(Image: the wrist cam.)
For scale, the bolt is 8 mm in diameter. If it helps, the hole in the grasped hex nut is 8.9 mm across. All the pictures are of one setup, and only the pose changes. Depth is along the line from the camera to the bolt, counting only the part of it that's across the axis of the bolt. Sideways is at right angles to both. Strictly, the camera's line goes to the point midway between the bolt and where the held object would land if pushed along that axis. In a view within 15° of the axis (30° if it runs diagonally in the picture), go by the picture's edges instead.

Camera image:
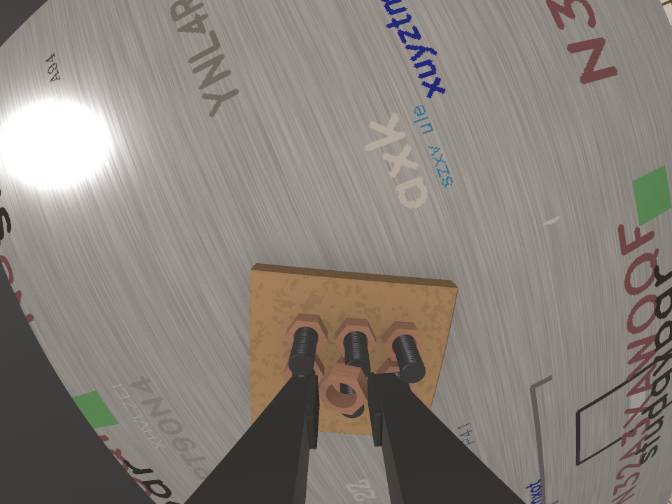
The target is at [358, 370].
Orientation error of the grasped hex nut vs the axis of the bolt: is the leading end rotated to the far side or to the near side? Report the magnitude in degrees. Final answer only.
near side, 0.5°

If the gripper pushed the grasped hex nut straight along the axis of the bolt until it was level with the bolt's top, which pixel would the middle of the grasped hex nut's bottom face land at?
[346, 375]

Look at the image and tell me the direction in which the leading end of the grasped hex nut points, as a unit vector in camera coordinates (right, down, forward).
[0.23, -0.24, 0.94]

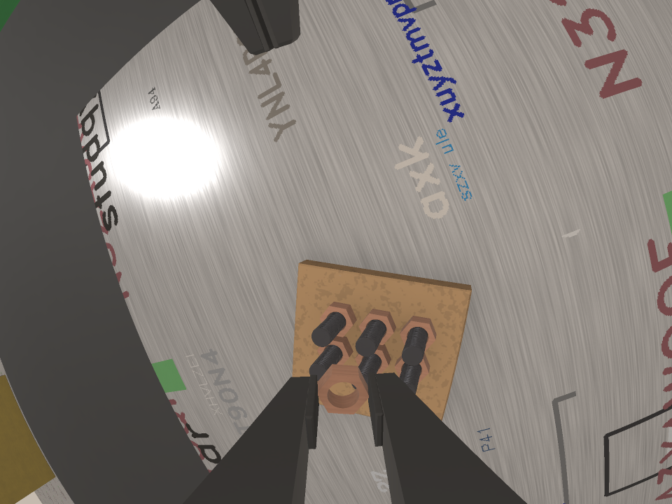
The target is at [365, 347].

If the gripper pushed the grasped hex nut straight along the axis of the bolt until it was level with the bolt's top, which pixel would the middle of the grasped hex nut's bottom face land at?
[365, 347]

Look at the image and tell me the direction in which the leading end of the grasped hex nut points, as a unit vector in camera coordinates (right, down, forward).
[0.00, -0.17, 0.99]

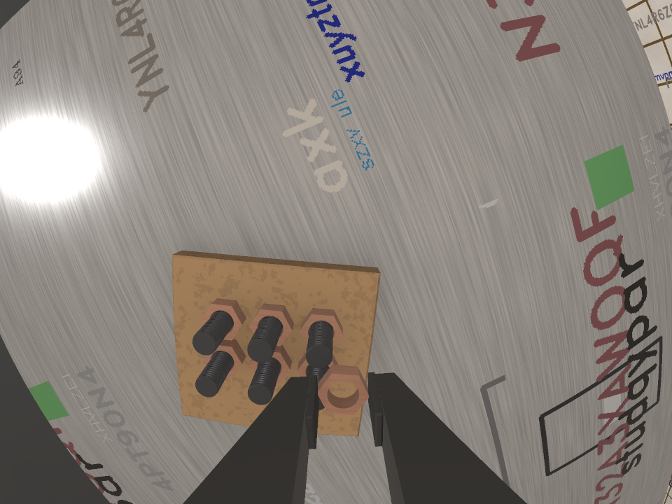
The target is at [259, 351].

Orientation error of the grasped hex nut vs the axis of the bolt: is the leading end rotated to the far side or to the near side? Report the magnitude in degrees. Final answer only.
far side, 5.0°

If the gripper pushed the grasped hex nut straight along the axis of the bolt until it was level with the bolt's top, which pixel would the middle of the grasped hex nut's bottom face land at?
[342, 383]

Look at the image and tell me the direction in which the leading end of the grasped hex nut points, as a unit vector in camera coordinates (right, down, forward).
[0.01, -0.08, 1.00]

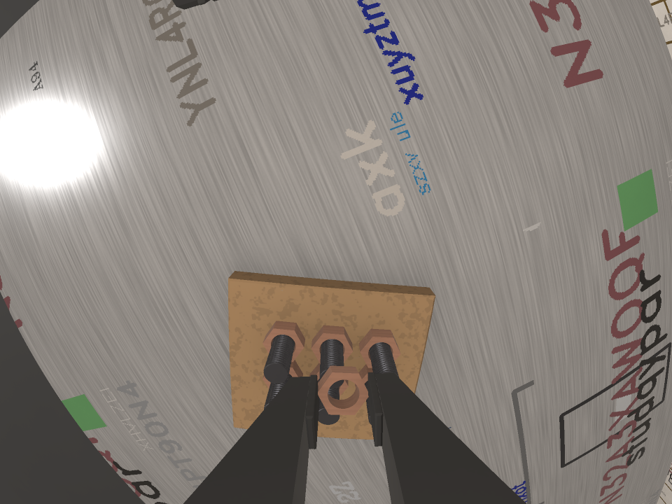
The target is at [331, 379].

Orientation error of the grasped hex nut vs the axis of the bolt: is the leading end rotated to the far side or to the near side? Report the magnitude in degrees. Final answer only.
far side, 14.6°

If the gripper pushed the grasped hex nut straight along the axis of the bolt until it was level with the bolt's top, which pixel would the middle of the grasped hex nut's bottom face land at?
[340, 378]

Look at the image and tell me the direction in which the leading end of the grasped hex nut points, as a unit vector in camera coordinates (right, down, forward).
[-0.09, 0.02, 1.00]

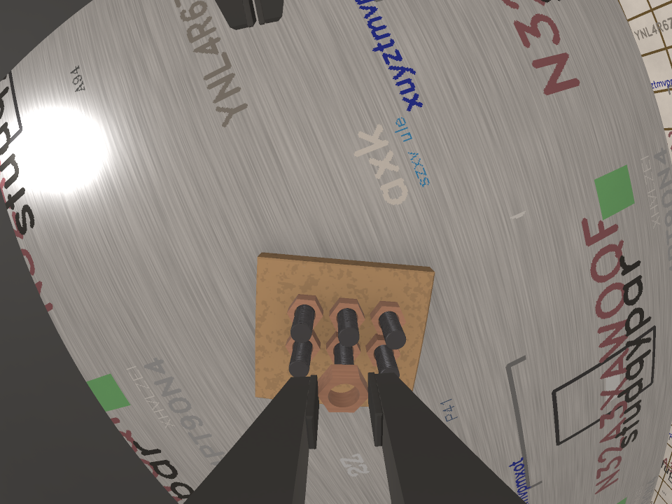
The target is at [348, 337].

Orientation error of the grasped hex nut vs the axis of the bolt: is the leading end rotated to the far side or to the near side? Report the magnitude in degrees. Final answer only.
near side, 6.3°

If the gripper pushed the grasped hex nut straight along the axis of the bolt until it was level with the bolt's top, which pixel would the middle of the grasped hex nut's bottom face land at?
[340, 342]

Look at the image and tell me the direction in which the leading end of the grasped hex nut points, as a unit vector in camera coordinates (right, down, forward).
[-0.07, -0.31, 0.95]
